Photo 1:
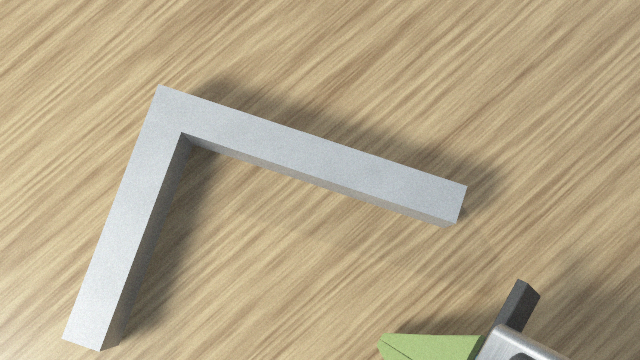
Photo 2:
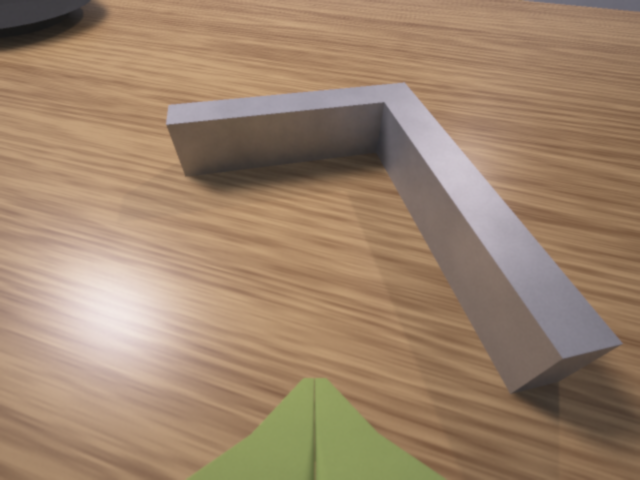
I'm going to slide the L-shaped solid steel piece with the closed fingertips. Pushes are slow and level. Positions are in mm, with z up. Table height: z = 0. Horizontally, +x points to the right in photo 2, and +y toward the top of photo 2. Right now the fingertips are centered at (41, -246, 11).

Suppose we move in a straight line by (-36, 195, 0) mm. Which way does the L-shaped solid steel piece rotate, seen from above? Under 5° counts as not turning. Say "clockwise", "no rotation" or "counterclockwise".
clockwise

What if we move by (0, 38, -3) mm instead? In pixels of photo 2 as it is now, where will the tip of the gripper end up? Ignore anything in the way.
(315, 289)
